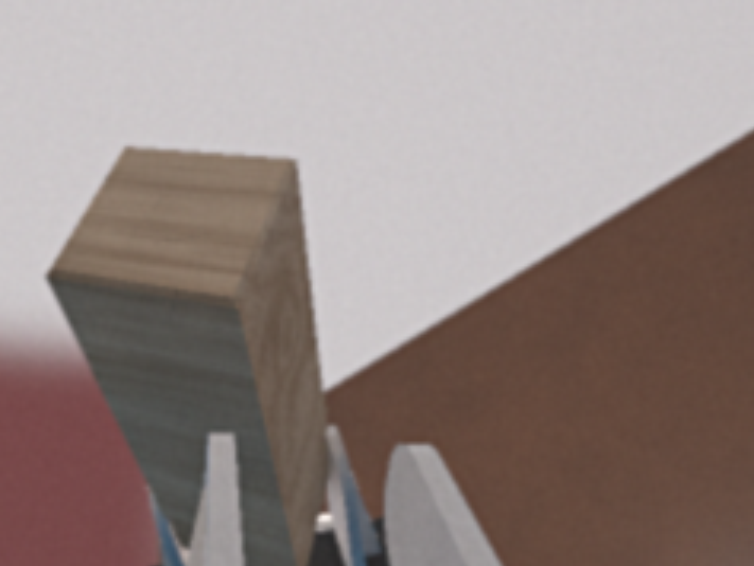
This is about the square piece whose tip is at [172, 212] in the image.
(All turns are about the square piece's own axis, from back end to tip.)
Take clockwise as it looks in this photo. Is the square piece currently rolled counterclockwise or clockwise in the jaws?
Clockwise
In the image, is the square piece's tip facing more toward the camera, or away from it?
Toward
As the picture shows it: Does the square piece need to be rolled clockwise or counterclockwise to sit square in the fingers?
Counterclockwise
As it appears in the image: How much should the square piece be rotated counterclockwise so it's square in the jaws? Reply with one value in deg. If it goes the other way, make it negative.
29
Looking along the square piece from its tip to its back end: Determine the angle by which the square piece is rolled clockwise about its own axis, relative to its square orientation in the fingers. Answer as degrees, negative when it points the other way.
29
